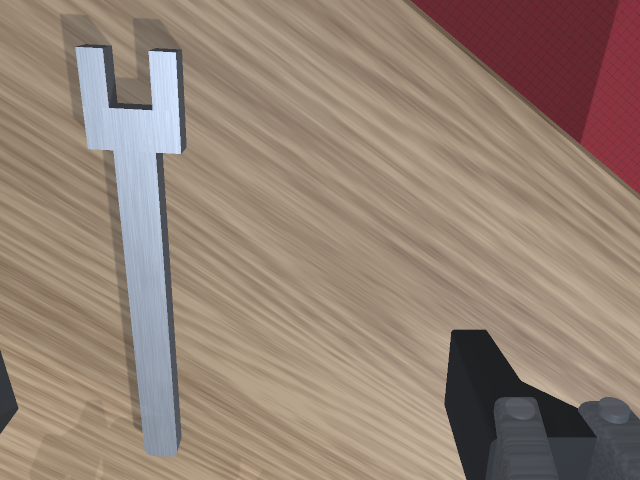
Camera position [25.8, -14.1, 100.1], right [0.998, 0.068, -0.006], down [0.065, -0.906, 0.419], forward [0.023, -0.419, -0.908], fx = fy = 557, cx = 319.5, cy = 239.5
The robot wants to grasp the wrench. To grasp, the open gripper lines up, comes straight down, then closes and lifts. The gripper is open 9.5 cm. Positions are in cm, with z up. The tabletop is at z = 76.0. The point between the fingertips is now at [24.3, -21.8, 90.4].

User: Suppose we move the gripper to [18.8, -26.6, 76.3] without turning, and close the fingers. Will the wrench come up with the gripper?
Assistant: Yes

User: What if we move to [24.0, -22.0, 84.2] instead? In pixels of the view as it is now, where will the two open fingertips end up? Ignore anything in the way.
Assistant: [102, 254] and [400, 250]
